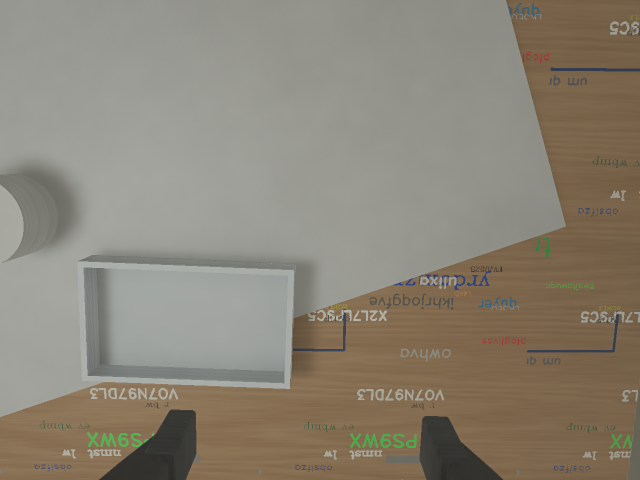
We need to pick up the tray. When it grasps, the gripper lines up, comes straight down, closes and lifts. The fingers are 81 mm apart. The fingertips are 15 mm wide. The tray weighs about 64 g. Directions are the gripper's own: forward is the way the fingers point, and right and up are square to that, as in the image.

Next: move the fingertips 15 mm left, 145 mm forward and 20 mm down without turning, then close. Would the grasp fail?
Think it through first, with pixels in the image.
Open fingertips: (227, 337) and (349, 340)
Their height above the table: 32 mm
Way in: clear.
Between the pads: nothing. They close 10 mm short of it.
Answer: Yes.
